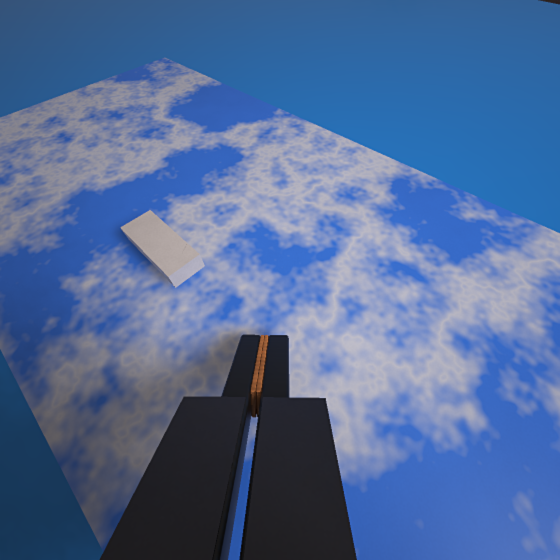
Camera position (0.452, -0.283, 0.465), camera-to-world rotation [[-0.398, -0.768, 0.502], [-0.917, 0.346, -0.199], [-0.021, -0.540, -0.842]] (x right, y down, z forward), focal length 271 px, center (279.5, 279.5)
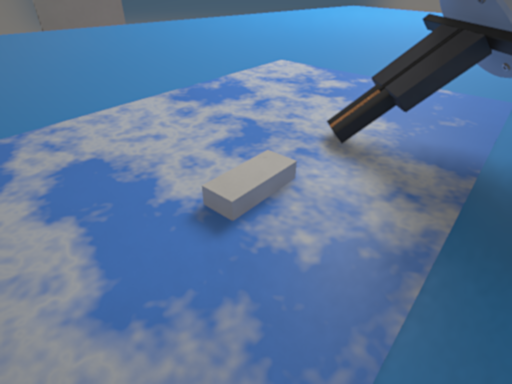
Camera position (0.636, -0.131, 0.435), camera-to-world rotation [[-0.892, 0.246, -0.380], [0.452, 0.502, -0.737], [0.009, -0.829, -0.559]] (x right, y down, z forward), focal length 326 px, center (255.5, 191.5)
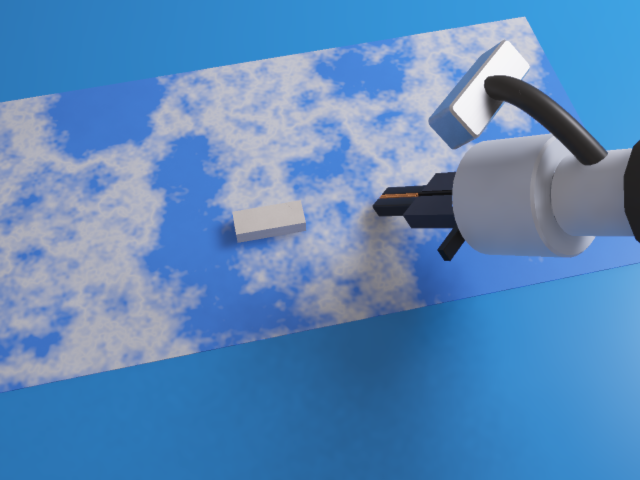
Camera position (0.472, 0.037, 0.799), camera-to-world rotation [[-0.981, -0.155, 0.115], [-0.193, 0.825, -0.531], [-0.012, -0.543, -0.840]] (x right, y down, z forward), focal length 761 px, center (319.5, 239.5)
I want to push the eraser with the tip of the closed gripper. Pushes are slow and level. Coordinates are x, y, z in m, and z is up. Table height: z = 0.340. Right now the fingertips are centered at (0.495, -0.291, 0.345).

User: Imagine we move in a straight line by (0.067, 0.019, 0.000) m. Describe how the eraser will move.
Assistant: It slides, and turns counterclockwise by about 5° (seen from above).

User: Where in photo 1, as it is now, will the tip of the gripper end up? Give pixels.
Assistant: (189, 253)

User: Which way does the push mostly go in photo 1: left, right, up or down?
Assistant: up

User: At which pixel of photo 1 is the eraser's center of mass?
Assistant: (162, 246)
